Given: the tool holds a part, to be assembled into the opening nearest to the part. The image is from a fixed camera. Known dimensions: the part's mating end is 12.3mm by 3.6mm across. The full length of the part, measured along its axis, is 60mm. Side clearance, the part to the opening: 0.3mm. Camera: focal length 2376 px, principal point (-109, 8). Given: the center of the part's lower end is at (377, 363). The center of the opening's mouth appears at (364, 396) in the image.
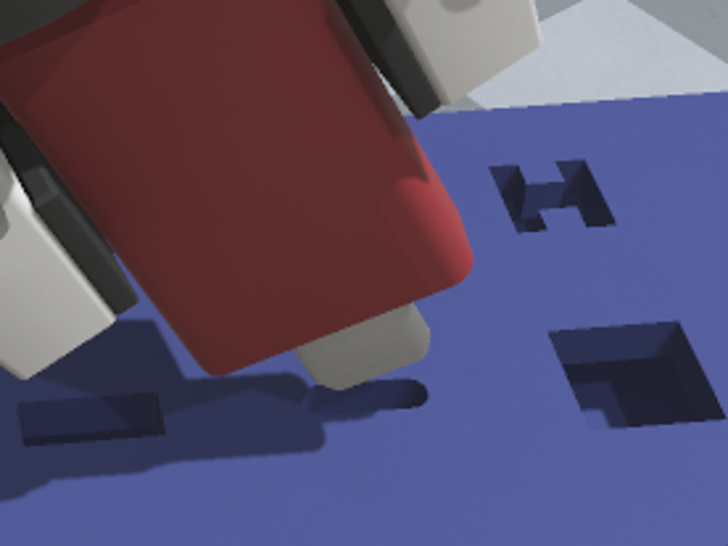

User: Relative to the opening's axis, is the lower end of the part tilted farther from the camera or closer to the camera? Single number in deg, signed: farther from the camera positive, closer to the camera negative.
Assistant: 14
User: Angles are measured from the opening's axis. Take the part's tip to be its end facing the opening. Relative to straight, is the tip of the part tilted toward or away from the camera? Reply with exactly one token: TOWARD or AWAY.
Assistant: AWAY
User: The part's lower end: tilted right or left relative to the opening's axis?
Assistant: Right
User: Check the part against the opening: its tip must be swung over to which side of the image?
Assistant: Left
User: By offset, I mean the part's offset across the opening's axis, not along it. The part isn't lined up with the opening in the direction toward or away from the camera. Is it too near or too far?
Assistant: Too near
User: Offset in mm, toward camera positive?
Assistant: 2 mm
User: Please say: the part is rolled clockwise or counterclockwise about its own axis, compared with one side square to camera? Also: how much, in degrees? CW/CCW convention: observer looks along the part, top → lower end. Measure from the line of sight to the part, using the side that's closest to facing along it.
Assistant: 14 degrees clockwise
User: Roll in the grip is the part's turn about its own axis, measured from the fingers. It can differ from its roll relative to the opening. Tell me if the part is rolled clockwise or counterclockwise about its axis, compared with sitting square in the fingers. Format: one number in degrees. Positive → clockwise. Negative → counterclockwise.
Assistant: 15
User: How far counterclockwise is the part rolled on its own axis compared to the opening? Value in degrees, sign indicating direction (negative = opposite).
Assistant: -2
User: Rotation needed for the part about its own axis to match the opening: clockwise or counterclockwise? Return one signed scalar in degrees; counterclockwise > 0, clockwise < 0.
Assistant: 2
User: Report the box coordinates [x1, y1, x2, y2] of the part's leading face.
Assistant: [326, 336, 428, 390]
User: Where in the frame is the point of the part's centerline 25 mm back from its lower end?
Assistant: (279, 215)
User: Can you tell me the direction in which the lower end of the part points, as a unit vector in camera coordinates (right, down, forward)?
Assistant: [0.48, 0.63, 0.61]
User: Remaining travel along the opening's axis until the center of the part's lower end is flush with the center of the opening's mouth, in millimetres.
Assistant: 7 mm
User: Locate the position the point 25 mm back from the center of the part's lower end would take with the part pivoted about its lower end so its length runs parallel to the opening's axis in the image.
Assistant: (404, 168)
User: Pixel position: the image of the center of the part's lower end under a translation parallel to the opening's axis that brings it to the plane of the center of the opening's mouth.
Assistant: (370, 410)
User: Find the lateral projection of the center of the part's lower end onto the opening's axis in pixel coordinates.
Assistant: (371, 349)
